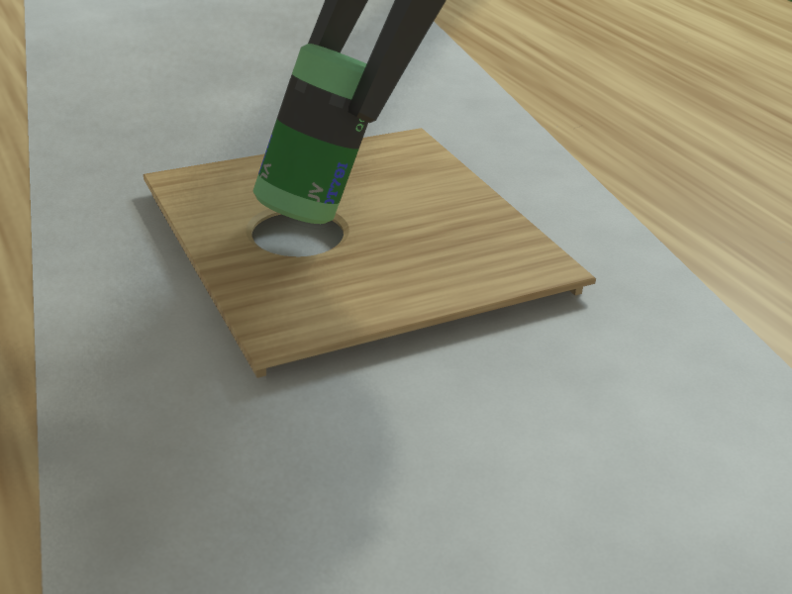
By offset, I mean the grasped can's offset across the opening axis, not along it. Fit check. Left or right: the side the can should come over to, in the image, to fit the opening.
Right

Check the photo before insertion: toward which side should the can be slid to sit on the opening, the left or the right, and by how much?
The right, 2.0 mm

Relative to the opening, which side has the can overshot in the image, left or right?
Left

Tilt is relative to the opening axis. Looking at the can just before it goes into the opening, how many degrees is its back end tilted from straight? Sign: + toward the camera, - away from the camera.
-16°

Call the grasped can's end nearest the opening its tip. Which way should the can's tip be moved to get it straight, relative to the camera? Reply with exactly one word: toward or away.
away

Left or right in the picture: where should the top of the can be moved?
Left

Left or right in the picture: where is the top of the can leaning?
Right

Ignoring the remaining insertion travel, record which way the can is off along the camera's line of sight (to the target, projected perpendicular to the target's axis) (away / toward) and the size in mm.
Toward, 1.7 mm

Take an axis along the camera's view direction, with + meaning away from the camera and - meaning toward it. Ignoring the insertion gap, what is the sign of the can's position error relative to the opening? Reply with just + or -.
-
